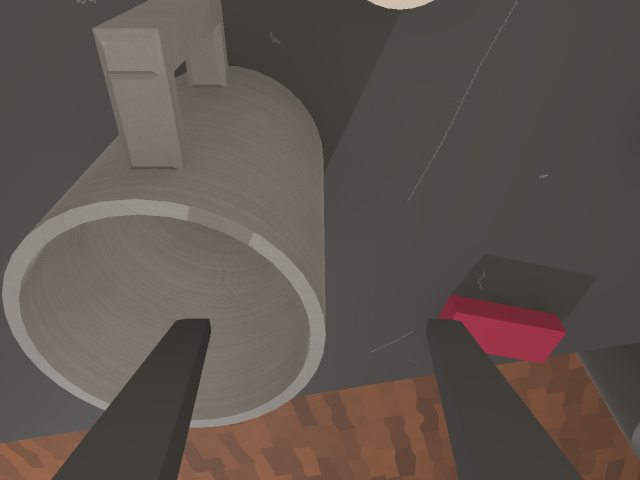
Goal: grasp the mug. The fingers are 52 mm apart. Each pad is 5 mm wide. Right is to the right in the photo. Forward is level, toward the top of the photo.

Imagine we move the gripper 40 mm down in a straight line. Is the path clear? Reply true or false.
true
